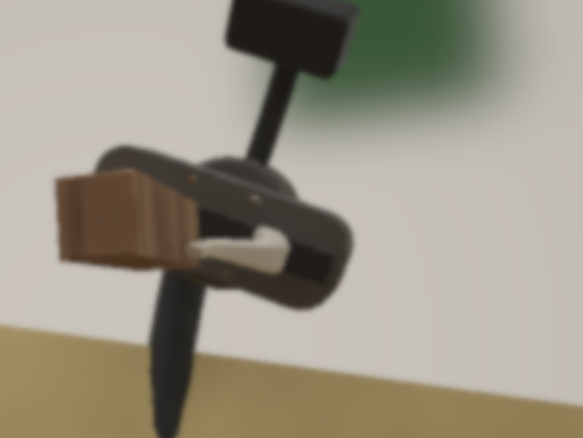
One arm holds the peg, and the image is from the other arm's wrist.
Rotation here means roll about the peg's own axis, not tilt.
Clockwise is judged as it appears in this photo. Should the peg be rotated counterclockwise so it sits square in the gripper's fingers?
no
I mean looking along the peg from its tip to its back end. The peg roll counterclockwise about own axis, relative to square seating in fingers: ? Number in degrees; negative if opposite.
24
